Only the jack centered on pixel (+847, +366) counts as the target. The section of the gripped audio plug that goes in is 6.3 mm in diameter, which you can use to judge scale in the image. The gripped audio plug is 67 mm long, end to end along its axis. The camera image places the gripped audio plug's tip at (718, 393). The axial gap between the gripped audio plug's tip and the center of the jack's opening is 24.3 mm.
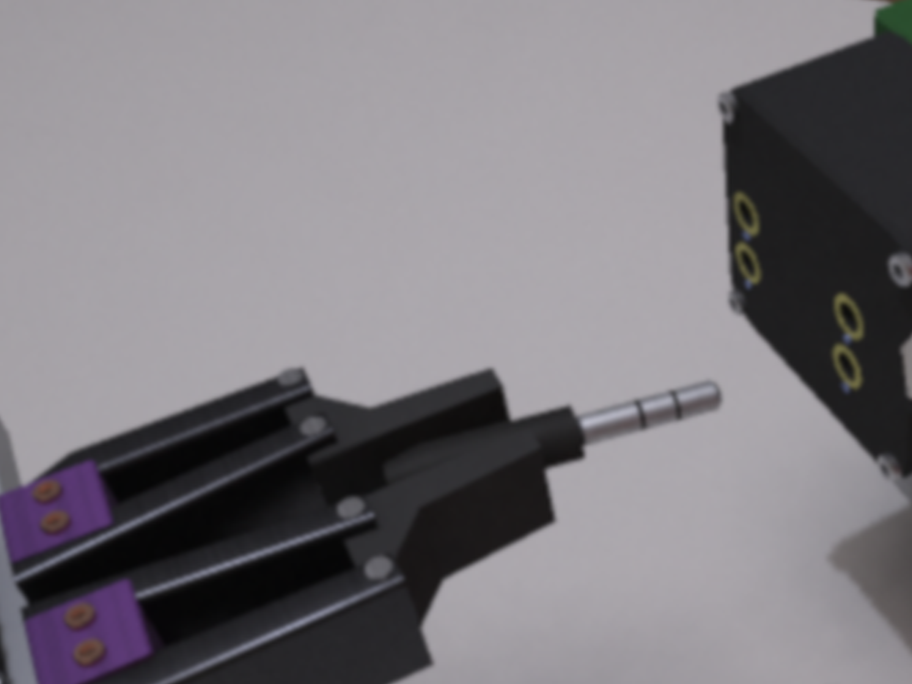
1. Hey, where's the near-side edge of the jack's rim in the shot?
(853, 363)
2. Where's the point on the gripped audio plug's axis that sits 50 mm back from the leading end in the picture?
(476, 458)
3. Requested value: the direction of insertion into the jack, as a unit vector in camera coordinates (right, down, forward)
[0.84, -0.39, 0.38]
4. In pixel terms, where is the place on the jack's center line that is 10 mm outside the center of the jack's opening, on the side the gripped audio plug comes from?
(806, 385)
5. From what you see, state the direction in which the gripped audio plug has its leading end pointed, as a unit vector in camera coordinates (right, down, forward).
[0.92, -0.24, 0.30]
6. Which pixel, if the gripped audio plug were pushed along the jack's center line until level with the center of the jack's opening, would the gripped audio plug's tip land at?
(816, 348)
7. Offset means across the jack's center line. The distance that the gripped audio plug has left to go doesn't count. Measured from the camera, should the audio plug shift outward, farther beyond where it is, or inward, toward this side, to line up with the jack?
Inward
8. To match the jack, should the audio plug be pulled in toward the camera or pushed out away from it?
Pulled in
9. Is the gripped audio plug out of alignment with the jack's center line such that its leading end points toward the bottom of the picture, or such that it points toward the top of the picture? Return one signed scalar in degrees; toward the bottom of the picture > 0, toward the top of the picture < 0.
10
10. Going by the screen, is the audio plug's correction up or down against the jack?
The correction is down on the screen.
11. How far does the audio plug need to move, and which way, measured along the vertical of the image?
6.2 mm toward the bottom
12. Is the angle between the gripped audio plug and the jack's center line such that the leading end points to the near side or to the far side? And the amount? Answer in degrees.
Near side, 5°
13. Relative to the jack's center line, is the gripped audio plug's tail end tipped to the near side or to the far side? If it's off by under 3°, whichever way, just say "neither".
Far side
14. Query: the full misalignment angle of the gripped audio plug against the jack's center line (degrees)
11°
